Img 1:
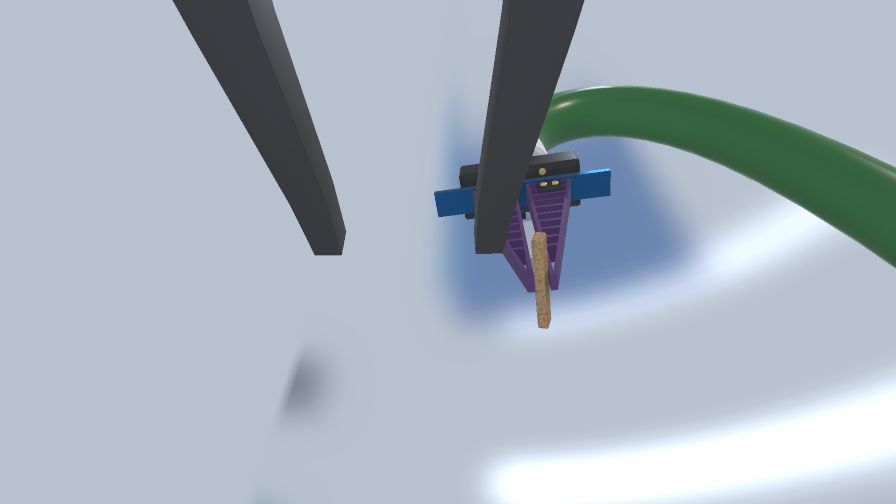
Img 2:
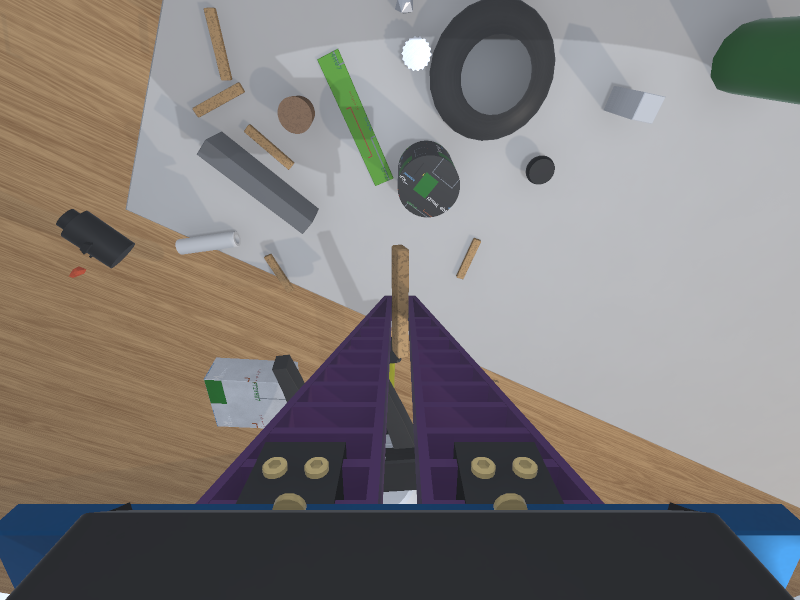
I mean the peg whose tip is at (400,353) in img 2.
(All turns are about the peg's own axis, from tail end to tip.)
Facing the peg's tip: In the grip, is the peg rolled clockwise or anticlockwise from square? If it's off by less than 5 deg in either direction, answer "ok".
clockwise

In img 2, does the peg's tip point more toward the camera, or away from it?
away

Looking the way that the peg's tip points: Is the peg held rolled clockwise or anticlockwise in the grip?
anticlockwise

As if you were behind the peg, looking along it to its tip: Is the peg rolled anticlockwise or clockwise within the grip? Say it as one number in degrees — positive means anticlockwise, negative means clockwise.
+20

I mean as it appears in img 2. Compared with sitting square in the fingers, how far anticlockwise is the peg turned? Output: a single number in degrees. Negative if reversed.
+20
